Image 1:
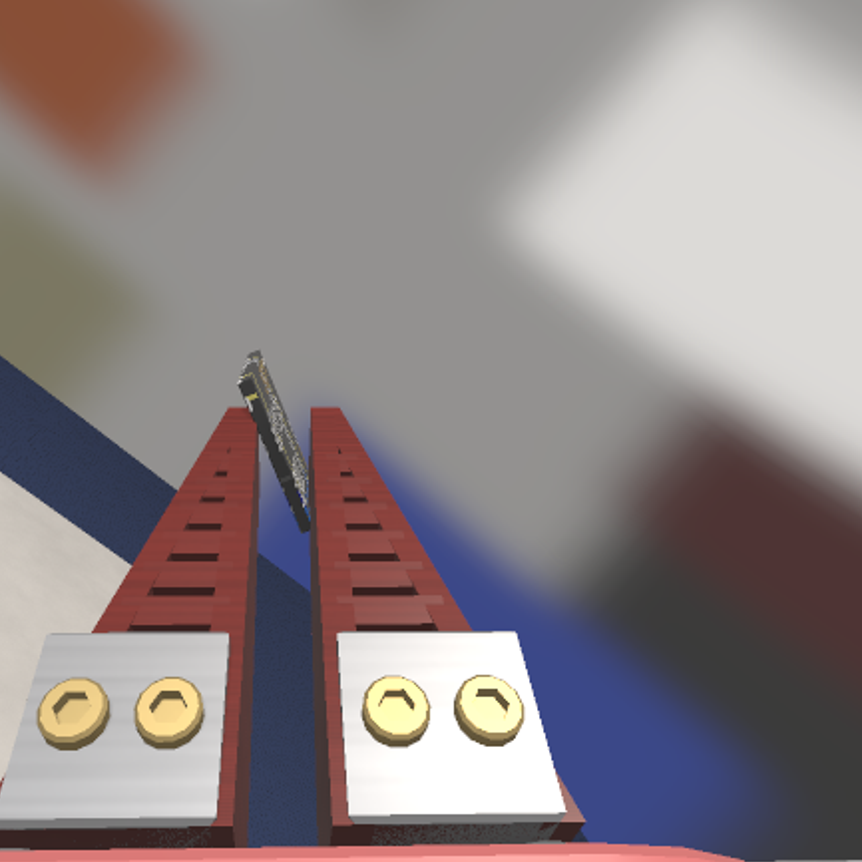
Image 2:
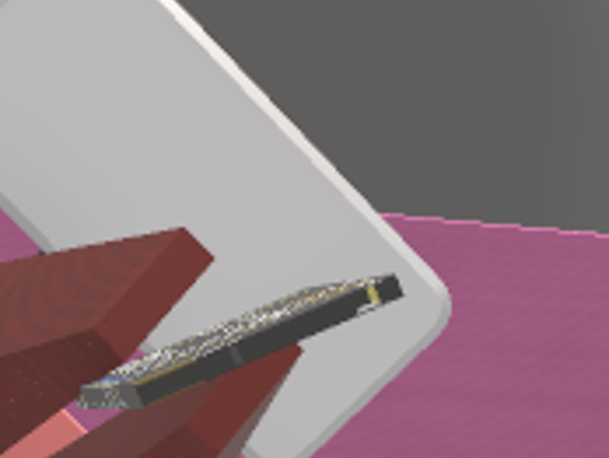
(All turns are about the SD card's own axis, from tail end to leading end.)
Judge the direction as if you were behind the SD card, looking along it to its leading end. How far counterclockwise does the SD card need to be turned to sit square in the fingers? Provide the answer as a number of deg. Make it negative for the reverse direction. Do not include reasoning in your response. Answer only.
-22

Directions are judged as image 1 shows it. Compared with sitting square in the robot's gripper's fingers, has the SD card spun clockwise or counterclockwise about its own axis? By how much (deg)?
Counterclockwise, 22°

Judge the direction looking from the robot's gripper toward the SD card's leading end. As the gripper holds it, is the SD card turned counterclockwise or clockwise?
Counterclockwise

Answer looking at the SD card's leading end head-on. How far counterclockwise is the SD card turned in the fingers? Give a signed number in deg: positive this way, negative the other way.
-22
